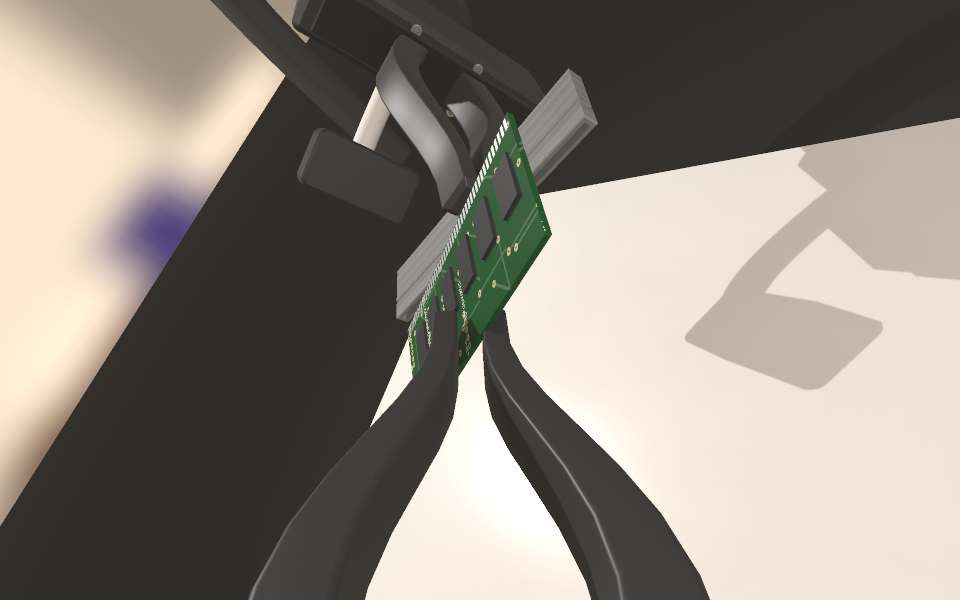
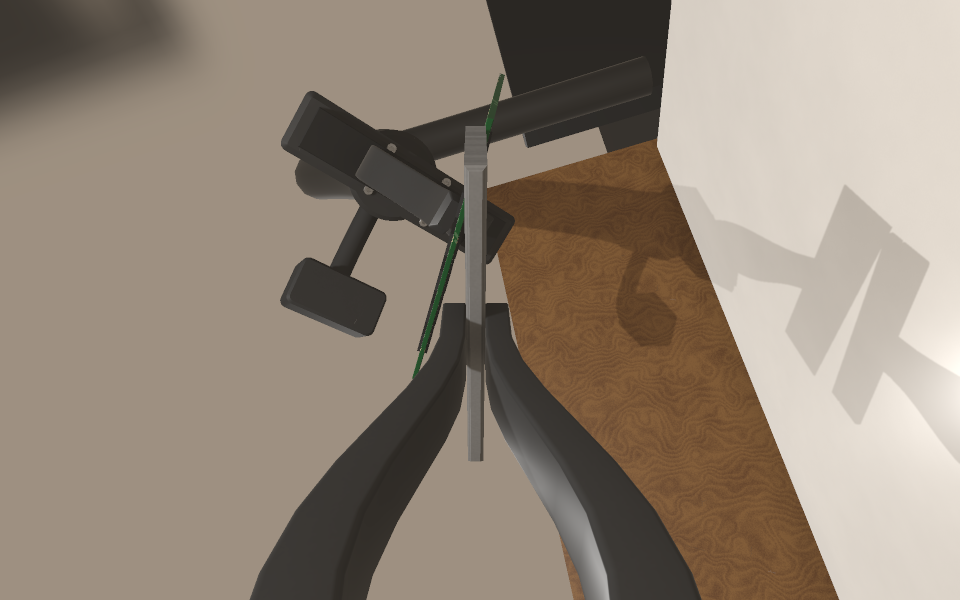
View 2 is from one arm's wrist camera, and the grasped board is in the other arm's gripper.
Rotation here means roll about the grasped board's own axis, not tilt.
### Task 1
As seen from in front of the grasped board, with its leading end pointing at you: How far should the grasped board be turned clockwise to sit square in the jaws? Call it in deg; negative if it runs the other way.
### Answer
21
